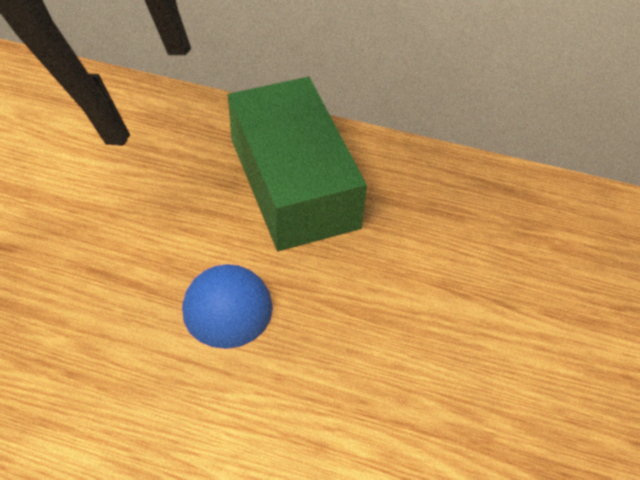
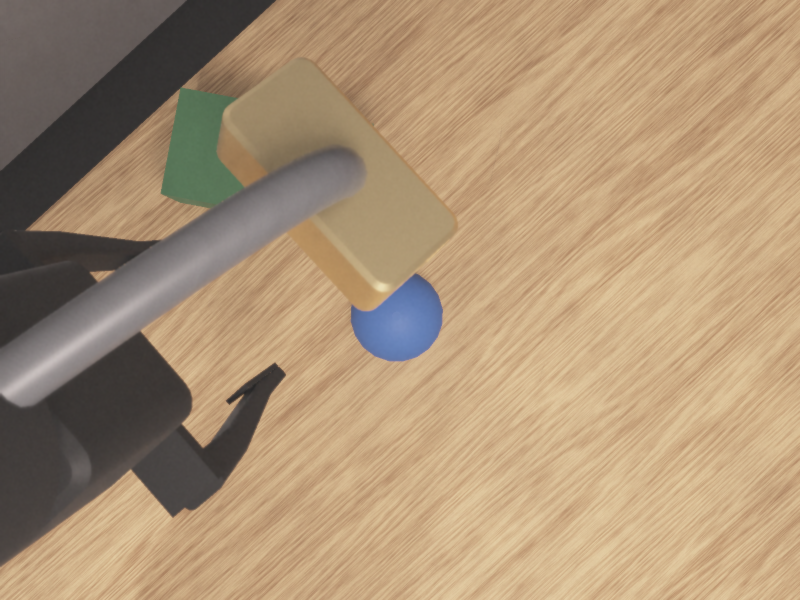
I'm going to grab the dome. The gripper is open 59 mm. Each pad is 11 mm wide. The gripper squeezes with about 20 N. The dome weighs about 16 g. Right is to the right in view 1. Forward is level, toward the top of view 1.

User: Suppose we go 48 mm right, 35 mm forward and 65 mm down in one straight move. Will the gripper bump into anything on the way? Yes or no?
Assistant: Yes
